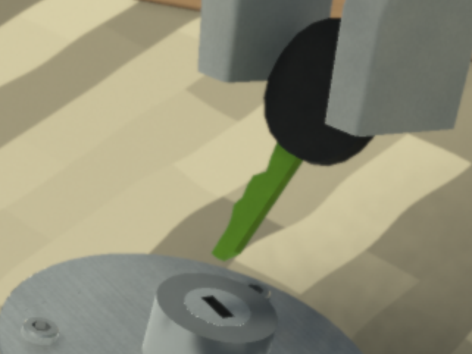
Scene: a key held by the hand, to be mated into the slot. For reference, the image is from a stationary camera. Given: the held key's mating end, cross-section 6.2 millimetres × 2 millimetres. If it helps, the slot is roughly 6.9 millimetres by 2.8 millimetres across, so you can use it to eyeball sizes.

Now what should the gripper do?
Tilt the key's tail end 17.8° to the left and 17.2° toward the viewer, pivoting on its leading end. Move the key 2 mm to the right and 2 mm toward the viewer. Then slide it straight in.
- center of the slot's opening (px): (217, 307)
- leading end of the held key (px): (217, 257)
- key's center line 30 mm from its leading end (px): (312, 116)
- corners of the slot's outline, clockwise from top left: (200, 297), (212, 295), (235, 316), (222, 318)
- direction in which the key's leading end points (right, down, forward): [-0.56, 0.80, 0.22]
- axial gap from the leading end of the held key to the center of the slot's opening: 9 mm
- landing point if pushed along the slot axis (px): (206, 298)
